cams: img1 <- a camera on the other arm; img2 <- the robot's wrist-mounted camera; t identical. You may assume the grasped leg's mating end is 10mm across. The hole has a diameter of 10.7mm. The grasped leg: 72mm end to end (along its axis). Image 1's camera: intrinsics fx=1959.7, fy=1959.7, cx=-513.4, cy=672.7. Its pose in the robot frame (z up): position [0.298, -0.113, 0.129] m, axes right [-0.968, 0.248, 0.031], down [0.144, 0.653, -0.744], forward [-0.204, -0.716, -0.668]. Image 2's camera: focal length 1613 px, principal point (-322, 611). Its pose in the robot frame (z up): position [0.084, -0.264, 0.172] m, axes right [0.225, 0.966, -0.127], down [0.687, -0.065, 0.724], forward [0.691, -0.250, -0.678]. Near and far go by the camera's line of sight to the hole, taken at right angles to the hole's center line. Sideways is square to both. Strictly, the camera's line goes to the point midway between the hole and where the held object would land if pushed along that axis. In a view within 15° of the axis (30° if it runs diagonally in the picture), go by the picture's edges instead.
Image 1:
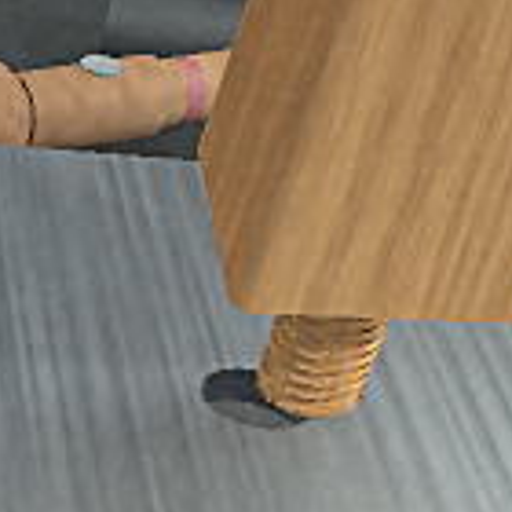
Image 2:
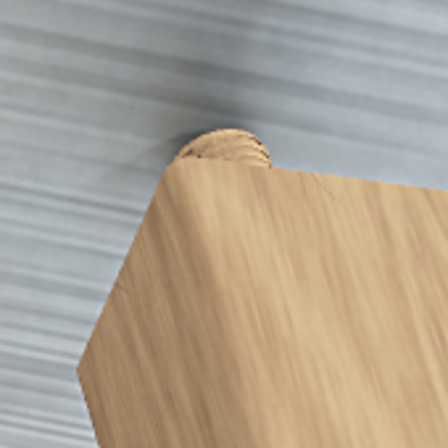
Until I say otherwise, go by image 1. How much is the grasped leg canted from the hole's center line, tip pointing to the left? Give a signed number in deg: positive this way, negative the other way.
-1

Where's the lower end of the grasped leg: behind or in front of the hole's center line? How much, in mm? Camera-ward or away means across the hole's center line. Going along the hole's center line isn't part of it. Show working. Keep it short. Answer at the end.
Image 1: tip at (307, 387), hole at (255, 398)
Image 2: tip at (217, 169), hole at (206, 204)
Let g be the gap along the axis, d the offset away from image 1's camera, and s the offset to the right in image 1
s ≈ 4.2 mm
In image 1 it looks 2.3 mm out along the axis: 0.86 g + 0.51 d - 0.01 s = 2.3
In image 2 it looks -3.2 mm out along the axis: 0.55 g - 0.63 d - 0.55 s = -3.2
Solving: g = 1.2 mm, d = 2.5 mm
So: 2.5 mm behind

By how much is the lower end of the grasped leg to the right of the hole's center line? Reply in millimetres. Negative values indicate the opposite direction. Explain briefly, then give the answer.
Tip at (307, 387), hole at (255, 398)
Gap along the axis ≈ 1.2 mm
Pushed straight in, it lands at (303, 397)
Its miss has a component of 45.3 px to the right
Scale that way ≈ 10.77 px/mm
Offset = 45.3 / 10.77 = 4.2 mm
So: 4.2

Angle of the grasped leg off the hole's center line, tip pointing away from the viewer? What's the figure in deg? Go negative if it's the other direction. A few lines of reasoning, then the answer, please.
If it were straight, the grasped leg would be seen about 60° from end-on
It's seen about 53° from end-on
Its tail end leans 60 - 53 = 7° toward the viewer, so its tip points away from the viewer
So: 7

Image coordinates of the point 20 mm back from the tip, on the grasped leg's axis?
(367, 215)

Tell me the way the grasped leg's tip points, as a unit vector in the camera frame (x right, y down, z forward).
[0.04, 0.67, 0.74]

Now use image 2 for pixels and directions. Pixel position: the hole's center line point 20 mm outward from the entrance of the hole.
(226, 322)

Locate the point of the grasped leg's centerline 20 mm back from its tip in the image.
(258, 301)

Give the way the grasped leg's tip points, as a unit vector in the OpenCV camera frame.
[0.02, -0.78, 0.63]

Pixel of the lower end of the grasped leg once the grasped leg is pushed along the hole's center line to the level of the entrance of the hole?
(216, 162)
